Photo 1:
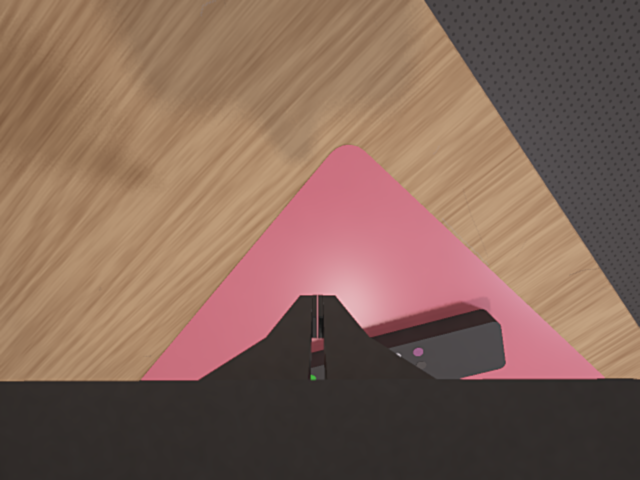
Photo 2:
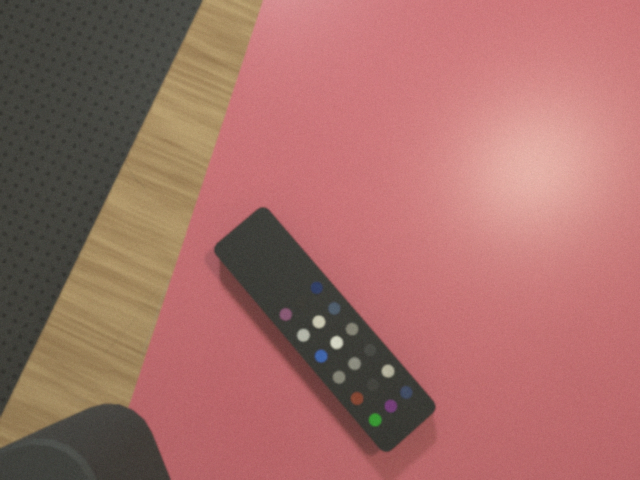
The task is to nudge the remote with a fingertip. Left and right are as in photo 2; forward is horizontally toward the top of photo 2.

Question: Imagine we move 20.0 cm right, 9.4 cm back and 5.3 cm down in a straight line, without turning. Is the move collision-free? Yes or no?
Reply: Yes
